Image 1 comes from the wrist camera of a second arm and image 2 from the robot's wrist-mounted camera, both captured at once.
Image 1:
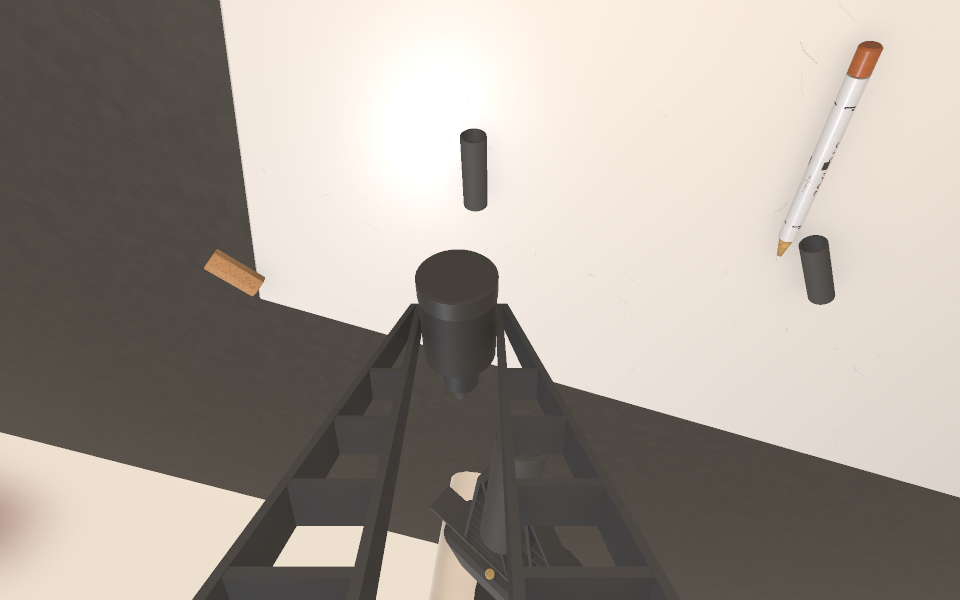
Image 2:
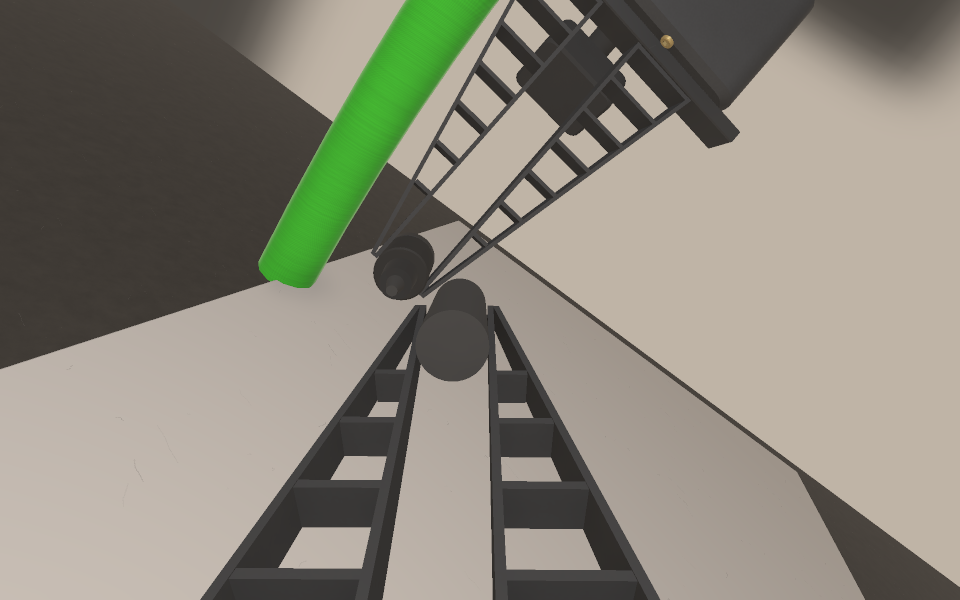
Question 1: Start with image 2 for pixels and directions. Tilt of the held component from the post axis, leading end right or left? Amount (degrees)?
2° right
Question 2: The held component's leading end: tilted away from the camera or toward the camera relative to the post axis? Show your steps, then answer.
If it were straight, the held component would be seen about 18° from end-on
It's seen about 10° from end-on
Its tail end leans 18 - 10 = 8° toward the camera, so its leading end points away from the camera
So: Away
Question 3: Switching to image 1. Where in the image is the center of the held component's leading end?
(524,438)
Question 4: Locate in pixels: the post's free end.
(461,394)
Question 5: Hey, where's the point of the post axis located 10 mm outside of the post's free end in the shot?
(462,414)
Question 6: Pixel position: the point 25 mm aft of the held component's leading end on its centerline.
(512,488)
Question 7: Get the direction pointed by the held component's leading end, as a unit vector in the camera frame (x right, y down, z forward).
[0.09, -0.78, -0.61]
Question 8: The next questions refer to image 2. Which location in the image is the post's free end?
(391,290)
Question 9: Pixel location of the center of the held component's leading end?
(460,303)
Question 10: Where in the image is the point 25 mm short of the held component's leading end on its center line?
(456,320)
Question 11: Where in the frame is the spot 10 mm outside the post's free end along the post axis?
(386,300)
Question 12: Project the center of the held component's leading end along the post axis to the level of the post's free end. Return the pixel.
(460,300)
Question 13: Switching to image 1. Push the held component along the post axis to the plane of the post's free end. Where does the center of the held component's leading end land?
(524,431)
